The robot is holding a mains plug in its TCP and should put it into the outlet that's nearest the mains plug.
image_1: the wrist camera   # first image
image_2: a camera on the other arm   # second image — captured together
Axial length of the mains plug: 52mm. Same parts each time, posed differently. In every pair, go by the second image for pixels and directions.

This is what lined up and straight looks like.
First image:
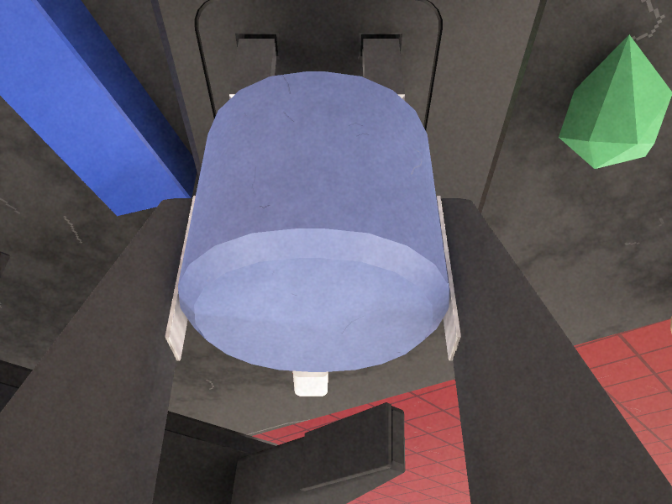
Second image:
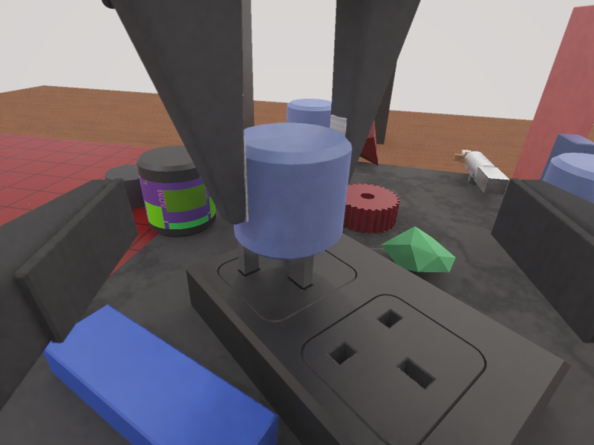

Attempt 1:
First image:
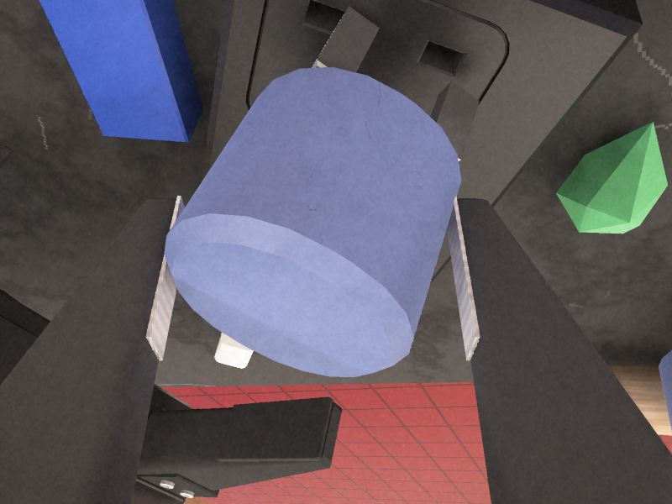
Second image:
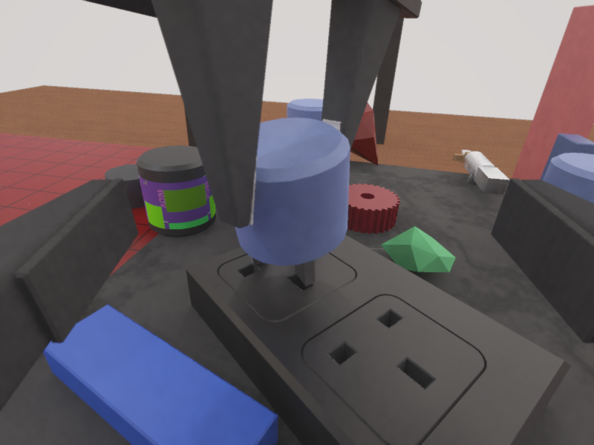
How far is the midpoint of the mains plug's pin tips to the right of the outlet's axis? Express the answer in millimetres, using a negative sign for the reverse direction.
3
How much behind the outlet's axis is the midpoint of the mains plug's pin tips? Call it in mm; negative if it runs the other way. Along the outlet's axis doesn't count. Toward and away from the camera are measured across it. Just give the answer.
2
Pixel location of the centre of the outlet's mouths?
[287, 271]

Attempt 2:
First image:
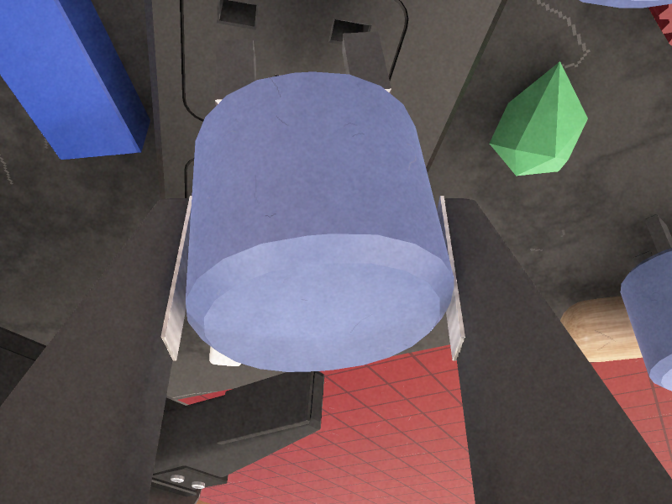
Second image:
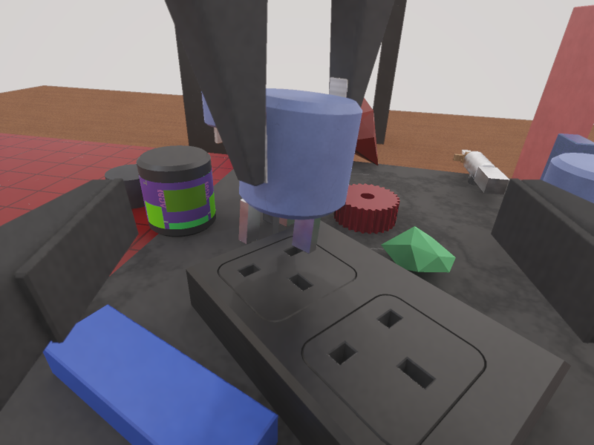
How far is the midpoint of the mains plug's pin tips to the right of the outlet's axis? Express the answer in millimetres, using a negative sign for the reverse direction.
0
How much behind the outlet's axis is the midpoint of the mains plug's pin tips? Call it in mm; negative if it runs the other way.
4
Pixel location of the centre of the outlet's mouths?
[287, 271]

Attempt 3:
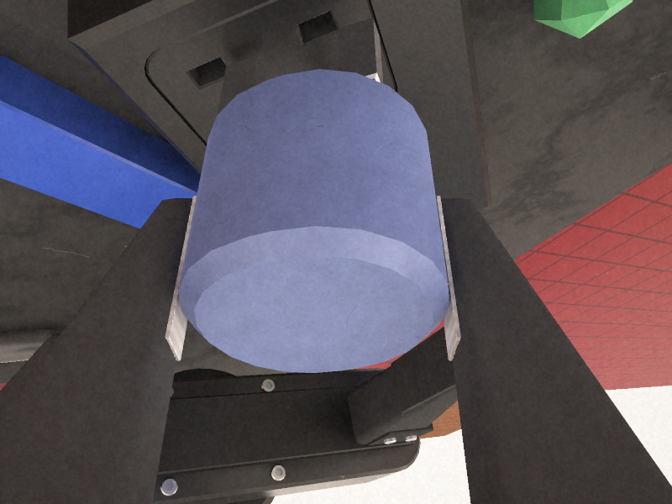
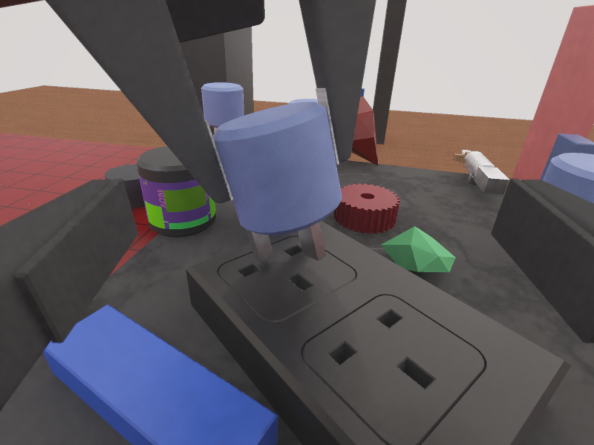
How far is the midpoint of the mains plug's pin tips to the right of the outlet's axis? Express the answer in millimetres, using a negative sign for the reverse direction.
5
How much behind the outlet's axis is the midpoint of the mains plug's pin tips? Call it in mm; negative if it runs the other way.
5
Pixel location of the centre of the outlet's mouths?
[287, 271]
